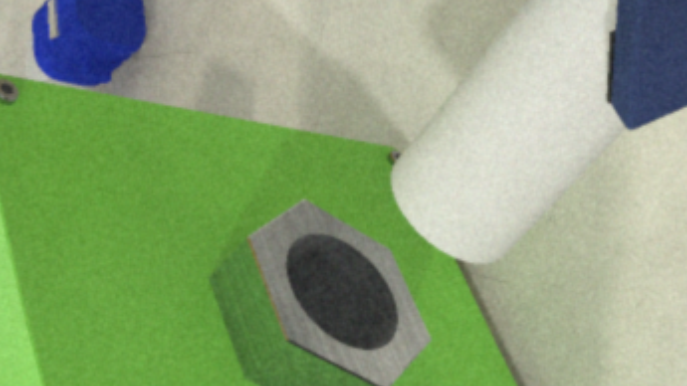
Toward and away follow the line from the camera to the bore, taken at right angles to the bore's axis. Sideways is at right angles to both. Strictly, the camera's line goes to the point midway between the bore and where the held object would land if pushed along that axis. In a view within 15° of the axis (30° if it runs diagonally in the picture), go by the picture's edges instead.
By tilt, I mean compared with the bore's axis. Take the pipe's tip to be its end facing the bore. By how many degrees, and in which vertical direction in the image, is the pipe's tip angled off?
5° down
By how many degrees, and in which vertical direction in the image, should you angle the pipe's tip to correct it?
5° up
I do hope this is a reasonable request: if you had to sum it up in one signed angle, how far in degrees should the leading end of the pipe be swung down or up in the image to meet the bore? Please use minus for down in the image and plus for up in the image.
+5°
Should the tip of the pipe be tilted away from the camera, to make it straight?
No
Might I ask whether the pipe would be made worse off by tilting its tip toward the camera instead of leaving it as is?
No
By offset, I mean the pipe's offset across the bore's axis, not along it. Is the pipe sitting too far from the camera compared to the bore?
Yes
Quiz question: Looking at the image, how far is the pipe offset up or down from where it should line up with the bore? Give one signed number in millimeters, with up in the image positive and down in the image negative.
-2.0 mm
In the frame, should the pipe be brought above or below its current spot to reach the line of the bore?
Above
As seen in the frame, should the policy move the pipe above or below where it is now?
Above
